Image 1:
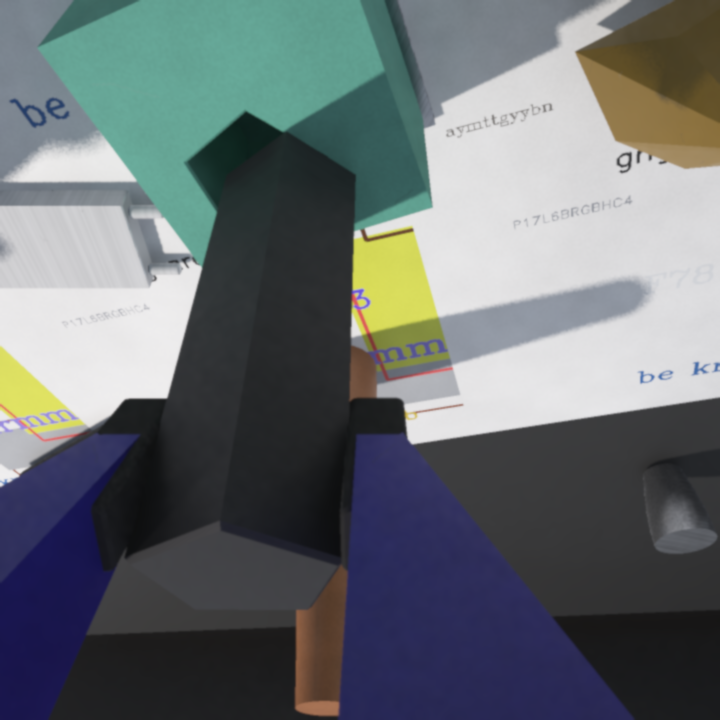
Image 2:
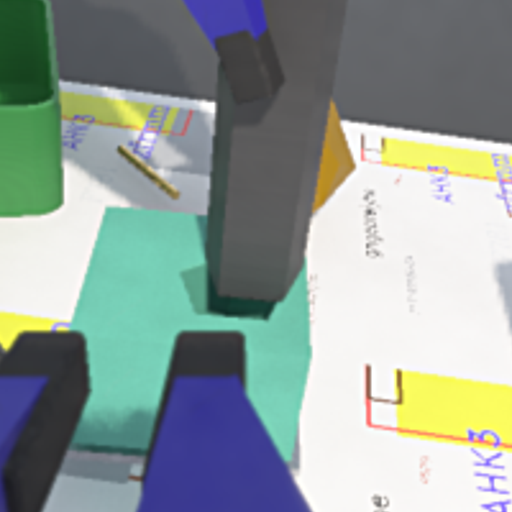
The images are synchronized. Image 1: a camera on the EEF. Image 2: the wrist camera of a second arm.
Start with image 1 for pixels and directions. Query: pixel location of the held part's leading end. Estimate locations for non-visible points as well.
(293, 190)
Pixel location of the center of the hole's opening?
(259, 179)
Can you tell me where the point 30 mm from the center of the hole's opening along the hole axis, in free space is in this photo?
(242, 268)
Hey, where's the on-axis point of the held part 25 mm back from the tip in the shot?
(283, 261)
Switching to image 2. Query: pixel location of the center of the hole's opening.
(233, 286)
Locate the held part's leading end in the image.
(252, 274)
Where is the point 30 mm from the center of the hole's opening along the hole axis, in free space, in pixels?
(244, 194)
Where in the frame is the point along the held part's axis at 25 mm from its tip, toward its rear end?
(261, 199)
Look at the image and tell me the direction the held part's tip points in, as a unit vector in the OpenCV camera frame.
[-0.10, 0.79, 0.60]
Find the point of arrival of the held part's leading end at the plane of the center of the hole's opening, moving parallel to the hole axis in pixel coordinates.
(252, 274)
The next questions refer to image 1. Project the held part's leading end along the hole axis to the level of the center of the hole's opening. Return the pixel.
(293, 190)
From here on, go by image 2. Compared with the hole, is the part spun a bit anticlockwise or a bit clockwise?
clockwise
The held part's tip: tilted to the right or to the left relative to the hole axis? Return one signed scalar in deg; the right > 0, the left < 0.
1
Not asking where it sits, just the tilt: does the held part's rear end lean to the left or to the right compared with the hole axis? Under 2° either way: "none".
none
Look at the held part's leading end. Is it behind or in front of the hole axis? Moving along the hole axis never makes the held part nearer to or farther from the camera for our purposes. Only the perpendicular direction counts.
behind
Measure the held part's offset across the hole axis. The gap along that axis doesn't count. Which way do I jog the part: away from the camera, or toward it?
toward
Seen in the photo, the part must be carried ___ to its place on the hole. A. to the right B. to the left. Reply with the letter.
B
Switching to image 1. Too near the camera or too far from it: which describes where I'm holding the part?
Too far from it.
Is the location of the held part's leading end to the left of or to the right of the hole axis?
right
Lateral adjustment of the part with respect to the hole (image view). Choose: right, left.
Left
